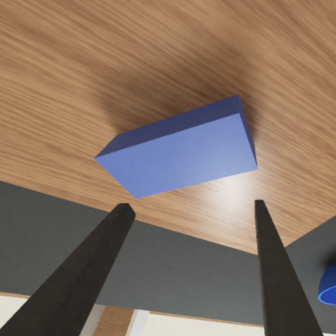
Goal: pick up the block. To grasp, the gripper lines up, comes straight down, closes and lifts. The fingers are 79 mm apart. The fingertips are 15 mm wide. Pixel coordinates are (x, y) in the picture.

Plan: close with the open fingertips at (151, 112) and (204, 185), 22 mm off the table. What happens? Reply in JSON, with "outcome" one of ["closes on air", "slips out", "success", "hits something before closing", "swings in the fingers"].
{"outcome": "success"}
